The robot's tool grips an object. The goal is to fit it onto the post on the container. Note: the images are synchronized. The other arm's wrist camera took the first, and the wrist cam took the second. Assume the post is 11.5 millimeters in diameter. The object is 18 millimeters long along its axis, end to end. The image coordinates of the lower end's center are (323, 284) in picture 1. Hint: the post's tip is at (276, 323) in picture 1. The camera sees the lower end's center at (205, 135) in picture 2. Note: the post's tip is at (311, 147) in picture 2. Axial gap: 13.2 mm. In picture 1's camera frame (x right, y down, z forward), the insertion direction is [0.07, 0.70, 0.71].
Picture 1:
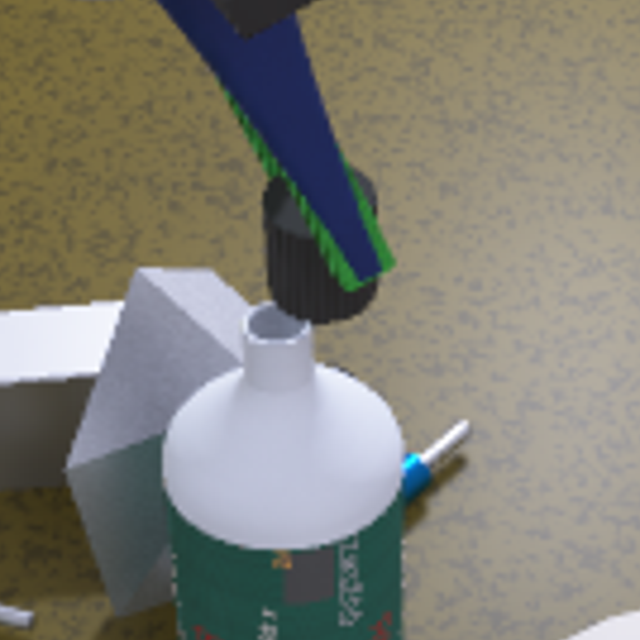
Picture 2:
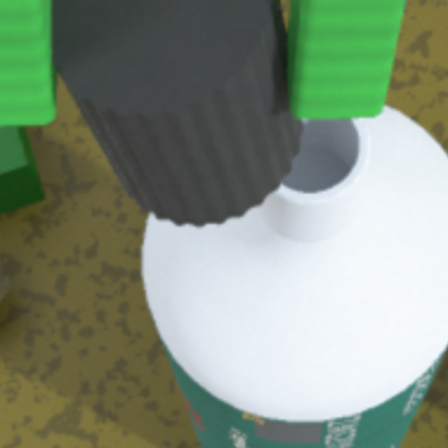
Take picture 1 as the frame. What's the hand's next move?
Tilt the object's top 7° further from the camera, pivoting on its lower end. Shift the object 7 mm to the left and 8 mm further from the camera. Then push it straight on.
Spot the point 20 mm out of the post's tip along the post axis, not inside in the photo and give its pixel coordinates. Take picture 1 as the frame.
(271, 221)
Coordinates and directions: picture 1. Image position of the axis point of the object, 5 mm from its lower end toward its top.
(322, 261)
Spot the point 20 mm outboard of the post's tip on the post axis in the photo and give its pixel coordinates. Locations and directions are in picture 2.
(316, 30)
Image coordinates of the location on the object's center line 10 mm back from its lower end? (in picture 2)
(181, 69)
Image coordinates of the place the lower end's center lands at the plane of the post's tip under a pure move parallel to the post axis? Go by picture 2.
(215, 199)
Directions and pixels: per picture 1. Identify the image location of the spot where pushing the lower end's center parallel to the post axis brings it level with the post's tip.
(325, 351)
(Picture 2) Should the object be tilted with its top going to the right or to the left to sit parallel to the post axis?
Right
